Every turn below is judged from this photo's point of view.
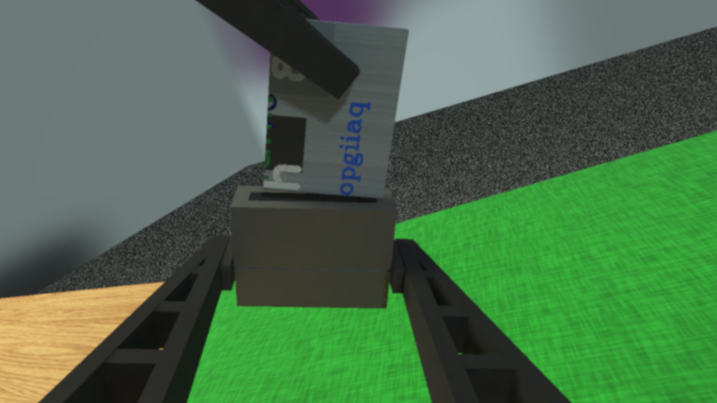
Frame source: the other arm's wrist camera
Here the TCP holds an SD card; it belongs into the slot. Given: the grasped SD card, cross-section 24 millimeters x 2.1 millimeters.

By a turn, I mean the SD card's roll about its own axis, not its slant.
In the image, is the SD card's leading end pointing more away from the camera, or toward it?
away
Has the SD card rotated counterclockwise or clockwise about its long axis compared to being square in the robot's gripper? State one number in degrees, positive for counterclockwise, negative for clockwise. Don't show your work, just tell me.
5.9
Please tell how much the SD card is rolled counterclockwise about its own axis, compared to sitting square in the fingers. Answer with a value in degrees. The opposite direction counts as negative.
5.9
